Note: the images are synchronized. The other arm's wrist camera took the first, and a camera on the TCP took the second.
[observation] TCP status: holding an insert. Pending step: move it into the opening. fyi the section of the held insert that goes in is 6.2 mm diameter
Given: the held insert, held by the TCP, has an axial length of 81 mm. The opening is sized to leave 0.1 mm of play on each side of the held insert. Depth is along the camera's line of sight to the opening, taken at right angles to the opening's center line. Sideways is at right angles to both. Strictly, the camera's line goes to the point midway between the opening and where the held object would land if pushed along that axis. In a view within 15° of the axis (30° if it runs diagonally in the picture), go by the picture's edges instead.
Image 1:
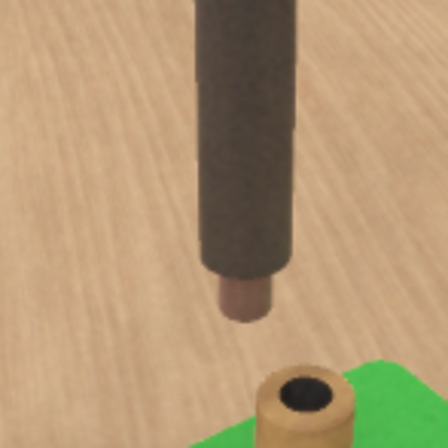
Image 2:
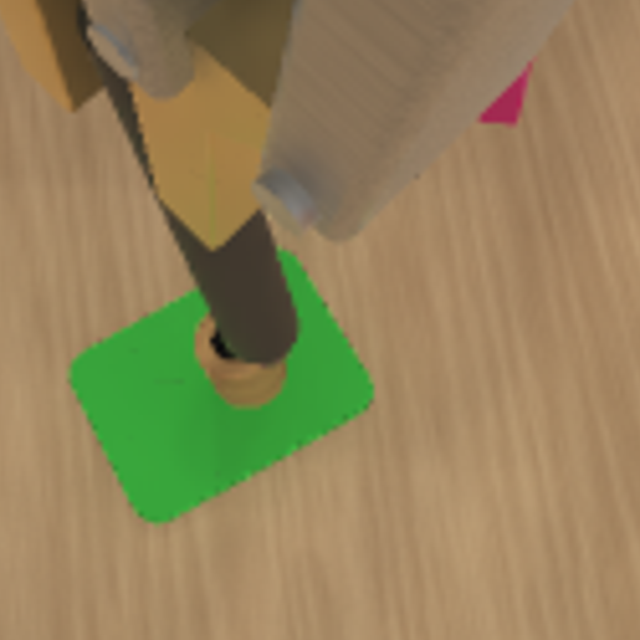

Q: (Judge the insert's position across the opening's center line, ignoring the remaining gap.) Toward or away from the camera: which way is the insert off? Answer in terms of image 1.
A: Away from the camera

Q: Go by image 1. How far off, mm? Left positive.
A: 7.4 mm

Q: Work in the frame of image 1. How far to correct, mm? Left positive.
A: -7.4 mm
